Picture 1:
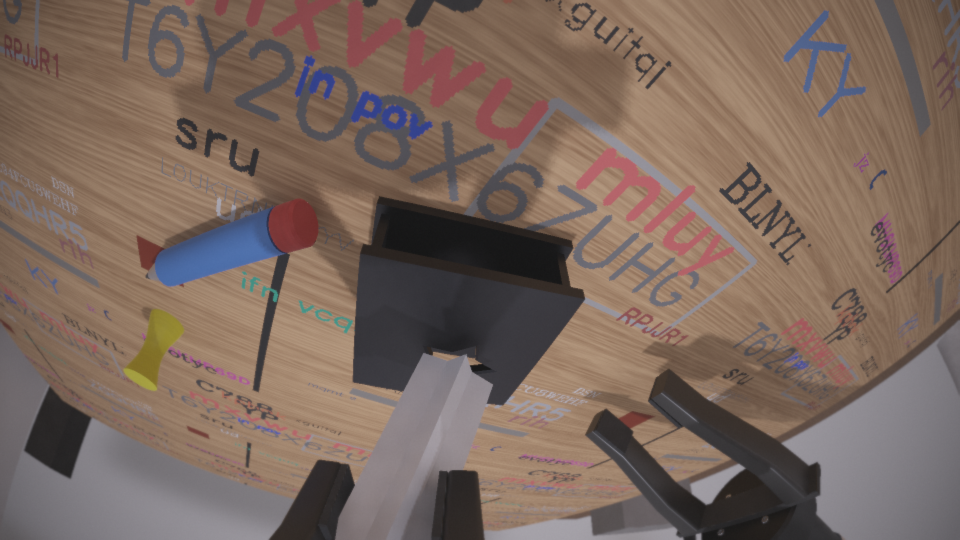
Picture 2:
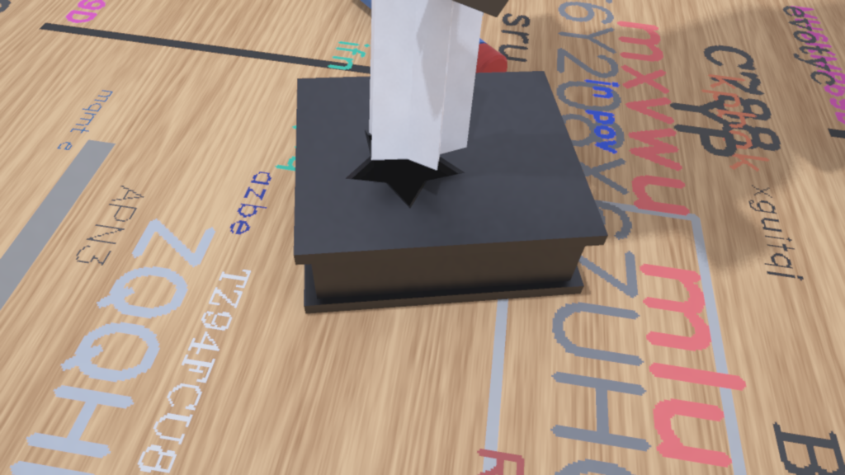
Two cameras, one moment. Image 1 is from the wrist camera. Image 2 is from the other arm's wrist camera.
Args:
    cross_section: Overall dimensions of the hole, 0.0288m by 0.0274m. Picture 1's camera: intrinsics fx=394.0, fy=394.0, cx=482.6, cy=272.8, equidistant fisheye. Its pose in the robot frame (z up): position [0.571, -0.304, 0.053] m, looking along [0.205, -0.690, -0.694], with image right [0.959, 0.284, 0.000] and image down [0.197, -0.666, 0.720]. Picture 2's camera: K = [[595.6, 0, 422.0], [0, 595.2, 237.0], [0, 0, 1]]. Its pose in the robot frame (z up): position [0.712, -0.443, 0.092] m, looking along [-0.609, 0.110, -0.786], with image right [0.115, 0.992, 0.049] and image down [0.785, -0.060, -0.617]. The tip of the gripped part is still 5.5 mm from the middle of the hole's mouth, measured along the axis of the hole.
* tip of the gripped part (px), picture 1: (455, 375)
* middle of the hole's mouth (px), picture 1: (454, 365)
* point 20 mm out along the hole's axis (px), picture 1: (451, 414)
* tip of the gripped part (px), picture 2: (413, 146)
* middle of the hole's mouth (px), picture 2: (403, 161)
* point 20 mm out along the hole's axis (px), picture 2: (405, 102)
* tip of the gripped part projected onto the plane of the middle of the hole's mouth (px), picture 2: (413, 161)
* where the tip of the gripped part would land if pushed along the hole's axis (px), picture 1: (455, 362)
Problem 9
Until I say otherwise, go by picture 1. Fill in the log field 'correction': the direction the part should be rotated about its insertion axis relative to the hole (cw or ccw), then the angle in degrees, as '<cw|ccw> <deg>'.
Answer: cw 17
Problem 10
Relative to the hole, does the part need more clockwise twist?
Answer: Yes.
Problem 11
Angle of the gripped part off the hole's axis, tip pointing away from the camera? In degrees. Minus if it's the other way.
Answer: +7
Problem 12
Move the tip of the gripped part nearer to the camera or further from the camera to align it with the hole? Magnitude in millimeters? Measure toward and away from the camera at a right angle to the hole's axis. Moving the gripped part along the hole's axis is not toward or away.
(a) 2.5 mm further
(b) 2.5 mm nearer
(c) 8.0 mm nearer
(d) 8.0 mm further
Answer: a
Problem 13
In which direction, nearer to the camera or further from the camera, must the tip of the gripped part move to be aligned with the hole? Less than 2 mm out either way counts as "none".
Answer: further
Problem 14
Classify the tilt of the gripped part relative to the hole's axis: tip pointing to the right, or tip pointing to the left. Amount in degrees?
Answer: right, 17 degrees
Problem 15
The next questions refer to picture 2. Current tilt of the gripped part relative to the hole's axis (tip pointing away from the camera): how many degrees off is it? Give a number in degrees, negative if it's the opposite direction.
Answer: -18
